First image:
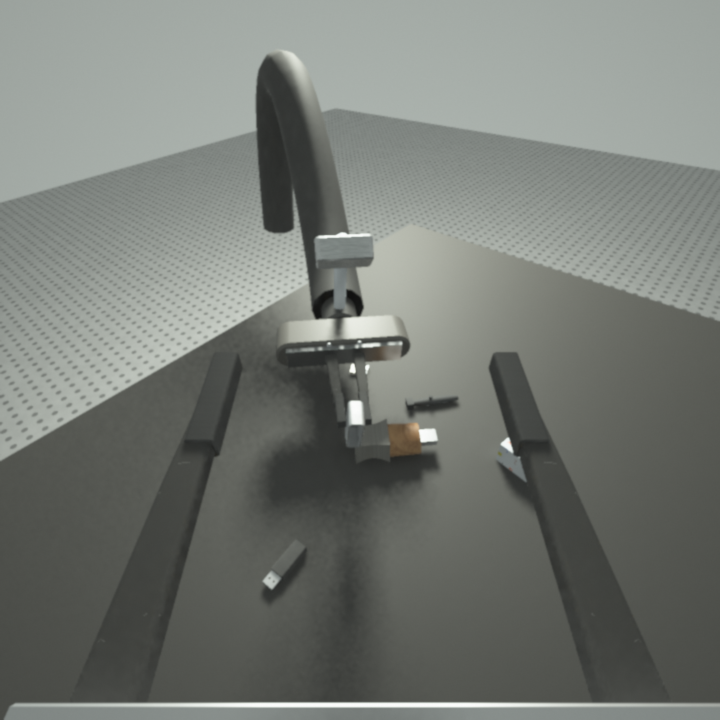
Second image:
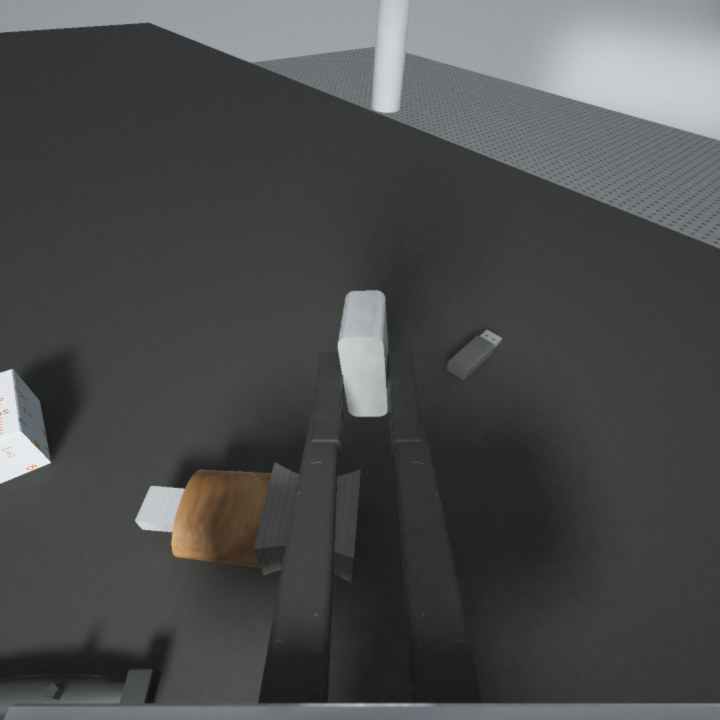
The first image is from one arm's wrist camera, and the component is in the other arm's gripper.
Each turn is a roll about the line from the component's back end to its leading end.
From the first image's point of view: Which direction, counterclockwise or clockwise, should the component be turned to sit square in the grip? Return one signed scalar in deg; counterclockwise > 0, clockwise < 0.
5

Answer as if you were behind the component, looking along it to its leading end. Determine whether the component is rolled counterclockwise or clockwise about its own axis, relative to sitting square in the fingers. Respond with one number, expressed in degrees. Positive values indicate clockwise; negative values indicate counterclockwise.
-5
